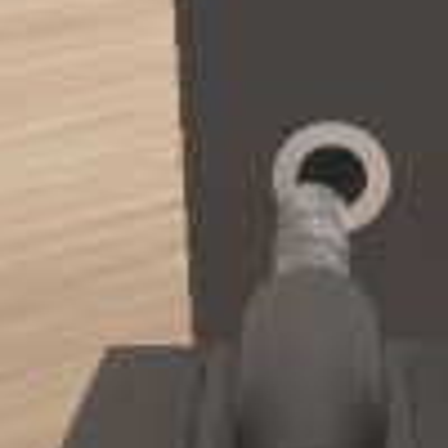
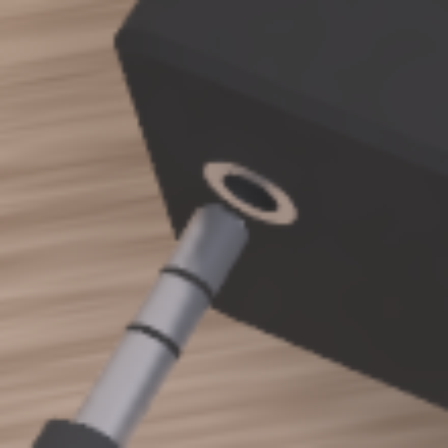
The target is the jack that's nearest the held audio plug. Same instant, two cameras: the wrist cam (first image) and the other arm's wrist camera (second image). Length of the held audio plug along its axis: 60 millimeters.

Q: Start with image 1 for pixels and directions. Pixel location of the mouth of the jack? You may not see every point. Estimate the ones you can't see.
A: x=331, y=178
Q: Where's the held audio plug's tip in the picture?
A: x=312, y=213
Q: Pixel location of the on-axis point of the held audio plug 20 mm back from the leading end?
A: x=311, y=285
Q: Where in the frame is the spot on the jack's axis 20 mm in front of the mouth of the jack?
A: x=327, y=260
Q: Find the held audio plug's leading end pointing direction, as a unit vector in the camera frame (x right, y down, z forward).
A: [0.00, -0.31, 0.95]
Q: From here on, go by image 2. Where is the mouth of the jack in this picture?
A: x=250, y=192
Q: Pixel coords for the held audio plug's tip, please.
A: x=225, y=218
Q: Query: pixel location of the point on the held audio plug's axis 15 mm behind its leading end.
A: x=160, y=329
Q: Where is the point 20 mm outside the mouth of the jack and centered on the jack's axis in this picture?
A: x=160, y=346
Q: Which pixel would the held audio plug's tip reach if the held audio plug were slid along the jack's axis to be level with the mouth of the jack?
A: x=238, y=197
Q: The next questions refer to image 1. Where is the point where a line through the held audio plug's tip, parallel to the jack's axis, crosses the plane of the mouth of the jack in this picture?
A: x=313, y=202
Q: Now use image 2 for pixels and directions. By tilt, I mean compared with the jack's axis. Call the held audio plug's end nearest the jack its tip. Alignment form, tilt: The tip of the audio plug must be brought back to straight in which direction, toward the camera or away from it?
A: The tip must be brought back 4° toward the camera.
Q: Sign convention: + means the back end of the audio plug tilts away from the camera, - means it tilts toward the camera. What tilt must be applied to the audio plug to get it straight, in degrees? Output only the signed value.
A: +4
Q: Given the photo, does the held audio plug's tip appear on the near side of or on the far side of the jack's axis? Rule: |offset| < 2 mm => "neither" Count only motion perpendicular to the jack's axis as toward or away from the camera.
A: Far side
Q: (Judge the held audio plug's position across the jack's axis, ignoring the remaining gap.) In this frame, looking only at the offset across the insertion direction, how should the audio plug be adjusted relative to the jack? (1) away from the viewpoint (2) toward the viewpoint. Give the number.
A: 2
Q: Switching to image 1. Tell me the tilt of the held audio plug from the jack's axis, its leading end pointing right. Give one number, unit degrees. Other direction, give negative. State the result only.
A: -1
